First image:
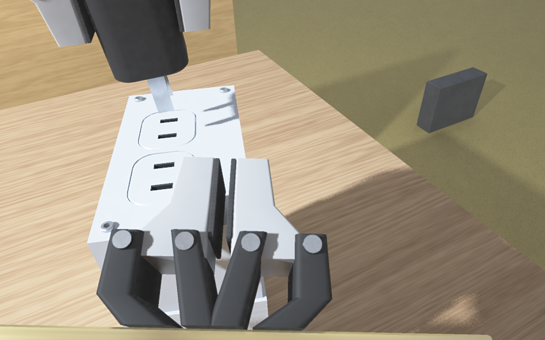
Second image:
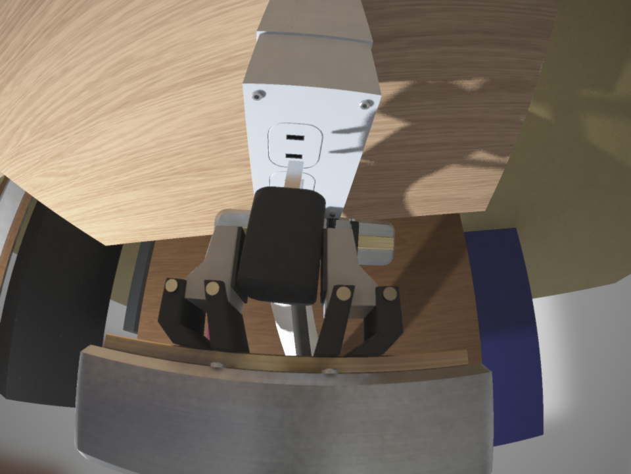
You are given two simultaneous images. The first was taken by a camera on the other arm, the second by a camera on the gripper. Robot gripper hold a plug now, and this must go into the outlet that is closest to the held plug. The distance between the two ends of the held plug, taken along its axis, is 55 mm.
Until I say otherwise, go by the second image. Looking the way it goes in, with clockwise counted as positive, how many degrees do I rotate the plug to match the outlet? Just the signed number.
+4
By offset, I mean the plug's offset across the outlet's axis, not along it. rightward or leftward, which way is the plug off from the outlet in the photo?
rightward
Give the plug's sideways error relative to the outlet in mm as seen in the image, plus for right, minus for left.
+2 mm
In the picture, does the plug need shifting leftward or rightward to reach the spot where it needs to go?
It needs shifting leftward.
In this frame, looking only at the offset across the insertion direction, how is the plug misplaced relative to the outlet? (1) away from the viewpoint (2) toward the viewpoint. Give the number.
1
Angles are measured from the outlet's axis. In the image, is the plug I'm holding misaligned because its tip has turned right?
Yes
